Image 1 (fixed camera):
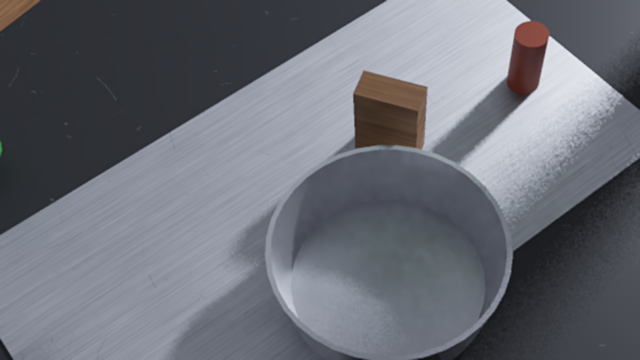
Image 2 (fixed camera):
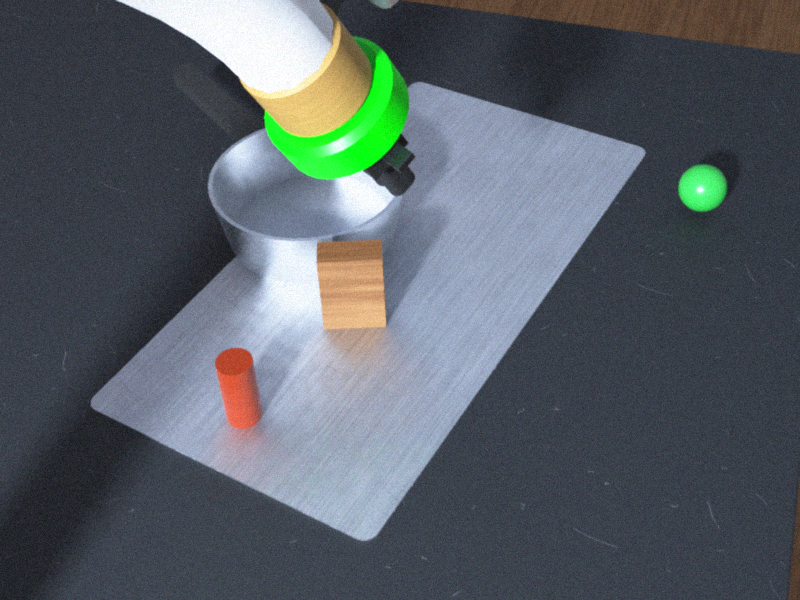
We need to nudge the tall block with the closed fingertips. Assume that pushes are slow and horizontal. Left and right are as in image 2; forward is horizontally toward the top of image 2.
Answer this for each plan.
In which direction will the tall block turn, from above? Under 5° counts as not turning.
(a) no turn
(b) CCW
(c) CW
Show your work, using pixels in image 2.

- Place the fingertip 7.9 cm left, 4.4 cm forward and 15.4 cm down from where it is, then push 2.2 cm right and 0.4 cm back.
Center of mass: [352, 285]
Path: [301, 303] to [329, 306]
The line of the push goes through the center of mass.
That leaves almost no lever to turn it.
Answer: a
